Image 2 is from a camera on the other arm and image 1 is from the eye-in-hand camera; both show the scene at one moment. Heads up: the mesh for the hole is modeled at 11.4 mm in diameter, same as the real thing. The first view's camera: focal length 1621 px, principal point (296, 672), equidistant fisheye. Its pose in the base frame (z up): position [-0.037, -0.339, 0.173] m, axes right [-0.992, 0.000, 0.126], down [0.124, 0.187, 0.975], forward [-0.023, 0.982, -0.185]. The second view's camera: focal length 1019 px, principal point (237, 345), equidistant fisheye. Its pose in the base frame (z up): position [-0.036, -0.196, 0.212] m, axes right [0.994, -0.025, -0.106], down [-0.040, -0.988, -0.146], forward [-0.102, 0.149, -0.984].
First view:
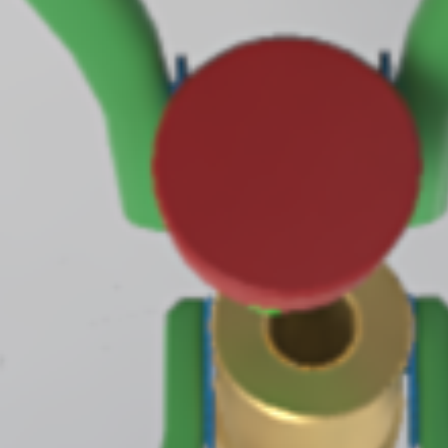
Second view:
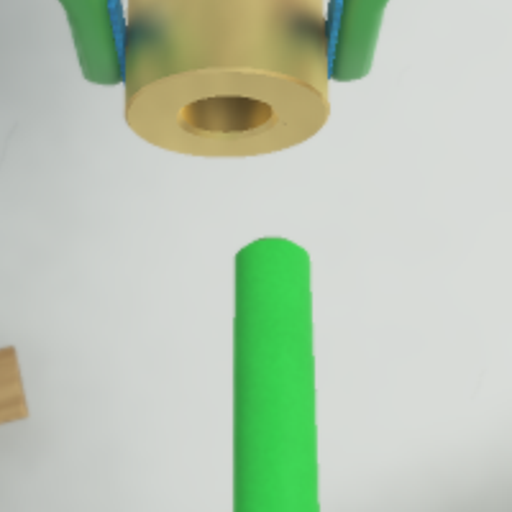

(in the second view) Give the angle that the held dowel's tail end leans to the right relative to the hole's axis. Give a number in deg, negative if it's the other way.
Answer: -1
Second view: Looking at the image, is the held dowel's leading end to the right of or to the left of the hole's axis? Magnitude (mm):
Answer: right, 5.1 mm
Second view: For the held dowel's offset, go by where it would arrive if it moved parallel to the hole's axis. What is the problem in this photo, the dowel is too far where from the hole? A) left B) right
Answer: B
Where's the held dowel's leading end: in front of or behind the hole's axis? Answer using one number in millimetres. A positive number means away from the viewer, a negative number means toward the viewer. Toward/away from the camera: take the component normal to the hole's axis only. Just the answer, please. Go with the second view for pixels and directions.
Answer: 0.1
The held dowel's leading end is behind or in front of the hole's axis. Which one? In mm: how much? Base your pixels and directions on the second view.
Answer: behind, 0.1 mm
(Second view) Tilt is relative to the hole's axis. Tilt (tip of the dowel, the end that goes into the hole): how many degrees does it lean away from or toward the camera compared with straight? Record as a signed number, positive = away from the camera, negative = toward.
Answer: 15°
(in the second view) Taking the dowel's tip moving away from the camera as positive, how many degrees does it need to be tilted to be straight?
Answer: -15°
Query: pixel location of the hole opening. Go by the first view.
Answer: (312, 323)
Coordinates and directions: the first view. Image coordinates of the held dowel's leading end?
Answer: (270, 274)
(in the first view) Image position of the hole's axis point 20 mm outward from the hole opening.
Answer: (315, 267)
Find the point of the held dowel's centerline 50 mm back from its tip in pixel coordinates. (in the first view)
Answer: (279, 217)
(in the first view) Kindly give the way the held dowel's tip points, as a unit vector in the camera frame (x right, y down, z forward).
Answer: [-0.03, -0.15, 0.99]
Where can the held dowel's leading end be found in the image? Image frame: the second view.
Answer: (271, 251)
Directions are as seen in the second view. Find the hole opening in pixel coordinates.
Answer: (227, 118)
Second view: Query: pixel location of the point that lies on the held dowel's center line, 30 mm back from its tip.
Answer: (276, 489)
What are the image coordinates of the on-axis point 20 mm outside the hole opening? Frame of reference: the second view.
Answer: (229, 270)
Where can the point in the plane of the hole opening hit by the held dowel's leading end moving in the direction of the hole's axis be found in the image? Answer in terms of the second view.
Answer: (267, 118)
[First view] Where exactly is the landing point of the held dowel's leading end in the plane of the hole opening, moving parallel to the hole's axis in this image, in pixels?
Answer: (271, 324)
